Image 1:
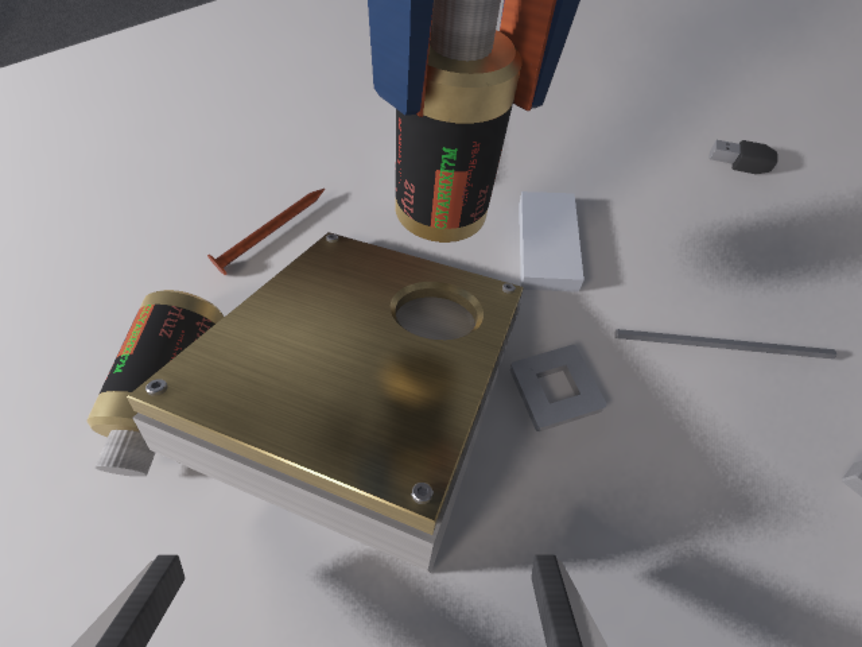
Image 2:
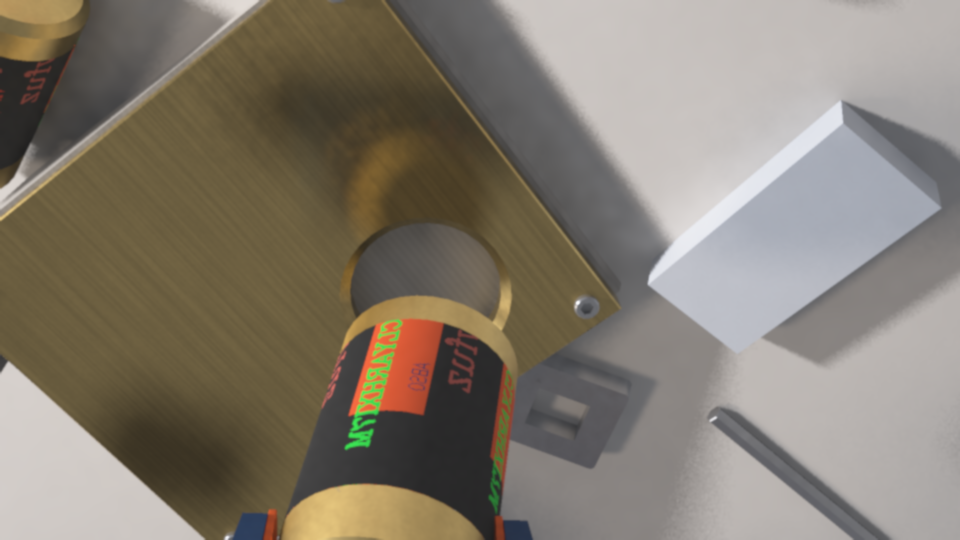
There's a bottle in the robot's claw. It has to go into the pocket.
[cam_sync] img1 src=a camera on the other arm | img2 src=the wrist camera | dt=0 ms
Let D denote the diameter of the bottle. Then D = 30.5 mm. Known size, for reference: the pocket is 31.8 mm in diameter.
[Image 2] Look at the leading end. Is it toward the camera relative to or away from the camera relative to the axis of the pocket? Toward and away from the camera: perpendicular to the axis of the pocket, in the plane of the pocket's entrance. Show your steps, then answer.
Image 2: leading end at [431, 357], pocket at [425, 297]
Image 1: leading end at [440, 213], pocket at [437, 308]
Let g be the gap along the axis, d the offset away from image 2's camera, and s the offset to the right in image 2
s ≈ 0.8 mm
In image 2 it looks 10.4 mm out along the axis: 0.44 g + 0.9 d = 10.4
In image 1 it looks 31.9 mm out along the axis: 0.79 g - 0.48 d + 0.38 s = 31.9
Solving: g = 36.2 mm, d = -6.2 mm
Final answer: Toward

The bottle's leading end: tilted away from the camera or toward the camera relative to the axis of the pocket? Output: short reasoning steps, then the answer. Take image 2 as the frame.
Leading end at [431, 357]
30 mm back along its center line: [401, 489]
If it were straight, that would be at [433, 456]
The difference has a component of 37.4 px away from the camera
At about 5.55 px/mm, that's 37.4 / 5.55 = 6.7 mm
Its rear end leans asin(6.7 / 30) = 13° that way, so its leading end points toward the camera
Final answer: Toward

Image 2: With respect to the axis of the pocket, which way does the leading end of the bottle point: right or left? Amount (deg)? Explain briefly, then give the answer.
Leading end at [431, 357]
30 mm back along its center line: [401, 489]
If it were straight, that would be at [433, 456]
The difference has a component of 33.1 px left
At about 6.7 px/mm, that's 33.1 / 6.7 = 4.9 mm
Its rear end leans asin(4.9 / 30) = 9° that way, so its leading end points right
Final answer: 9° right

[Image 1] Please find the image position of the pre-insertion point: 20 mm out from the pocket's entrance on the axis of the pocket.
[443, 263]

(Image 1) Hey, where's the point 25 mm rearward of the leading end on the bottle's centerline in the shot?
[448, 148]

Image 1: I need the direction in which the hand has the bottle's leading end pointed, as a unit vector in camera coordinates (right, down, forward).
[-0.08, 0.55, 0.83]

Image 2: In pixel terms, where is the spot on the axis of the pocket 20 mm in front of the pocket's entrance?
[426, 343]

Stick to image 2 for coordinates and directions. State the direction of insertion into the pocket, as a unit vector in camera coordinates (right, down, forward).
[-0.05, -0.41, 0.91]

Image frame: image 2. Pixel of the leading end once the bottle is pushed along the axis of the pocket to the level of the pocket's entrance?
[429, 271]

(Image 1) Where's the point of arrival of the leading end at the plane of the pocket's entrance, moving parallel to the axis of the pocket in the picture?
[430, 299]
